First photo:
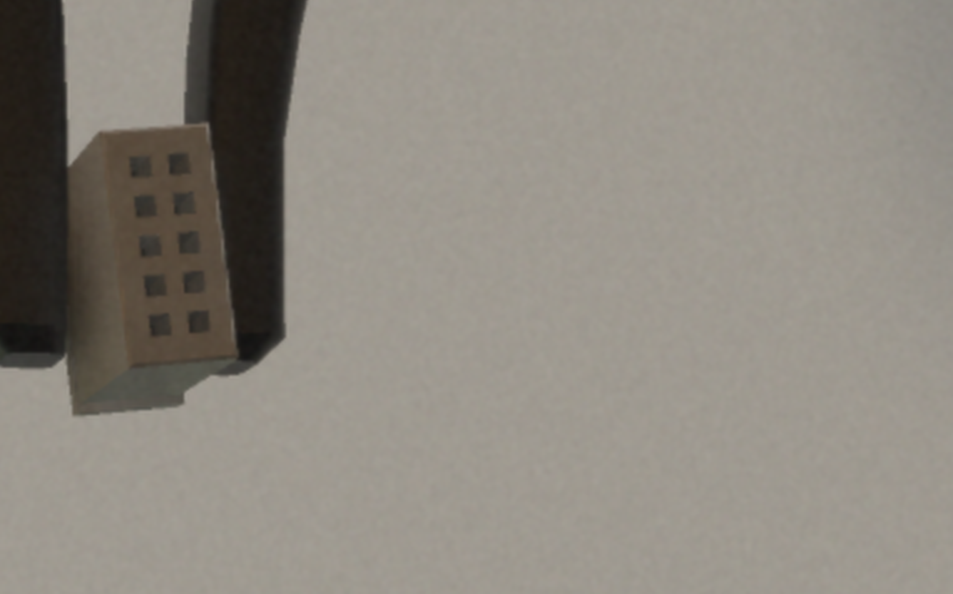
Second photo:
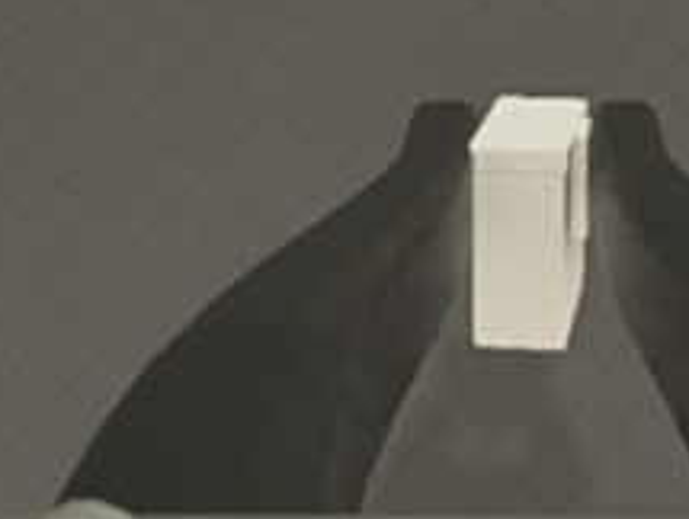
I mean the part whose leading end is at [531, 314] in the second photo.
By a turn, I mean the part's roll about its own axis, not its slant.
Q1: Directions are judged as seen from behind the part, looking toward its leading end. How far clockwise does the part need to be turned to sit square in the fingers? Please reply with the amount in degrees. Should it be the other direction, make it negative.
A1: -7.2
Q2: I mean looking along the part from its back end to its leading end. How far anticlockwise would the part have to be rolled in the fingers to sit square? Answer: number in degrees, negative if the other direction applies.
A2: 7.2
